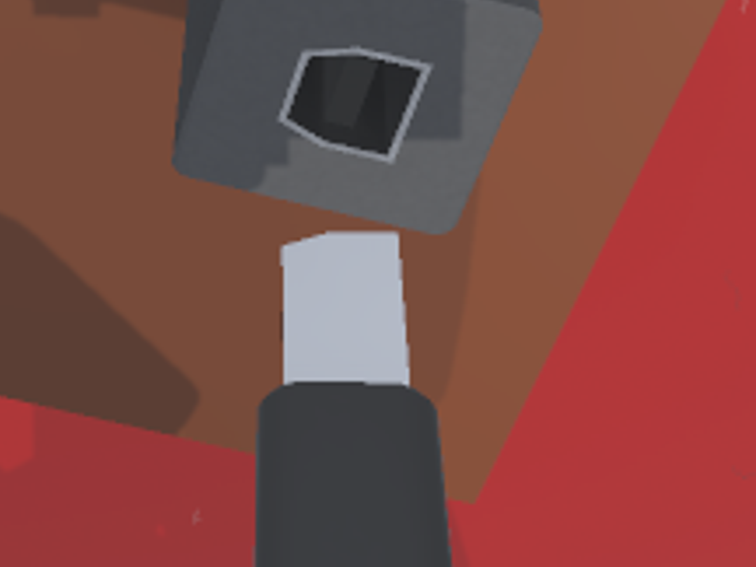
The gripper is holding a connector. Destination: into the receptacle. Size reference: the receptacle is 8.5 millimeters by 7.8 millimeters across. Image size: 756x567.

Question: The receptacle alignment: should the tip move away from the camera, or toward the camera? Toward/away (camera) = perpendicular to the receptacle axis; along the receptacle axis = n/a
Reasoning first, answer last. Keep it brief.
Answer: Tip at (340, 274), receptacle at (351, 100)
Gap along the axis ≈ 12.1 mm
Pushed straight in, it lands at (337, 131)
Its miss has a component of 31.0 px away from the camera
Scale that way ≈ 10.62 px/mm
Offset = 31.0 / 10.62 = 2.9 mm
Final answer: toward

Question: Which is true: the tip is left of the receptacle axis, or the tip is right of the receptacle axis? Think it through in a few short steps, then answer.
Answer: Tip at (340, 274), receptacle at (351, 100)
Gap along the axis ≈ 12.1 mm
Pushed straight in, it lands at (337, 131)
Its miss has a component of 14.2 px left
Scale that way ≈ 14.18 px/mm
Offset = 14.2 / 14.18 = 1.0 mm
Final answer: left

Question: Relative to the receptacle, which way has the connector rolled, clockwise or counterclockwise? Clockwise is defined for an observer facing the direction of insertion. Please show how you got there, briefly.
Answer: Across its tip, its midline runs from (283, 274) to (397, 275)
Matched to the receptacle, that would run from (285, 262) to (395, 286)
So it's rolled about 16° counterclockwise
Final answer: counterclockwise
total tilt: 1°
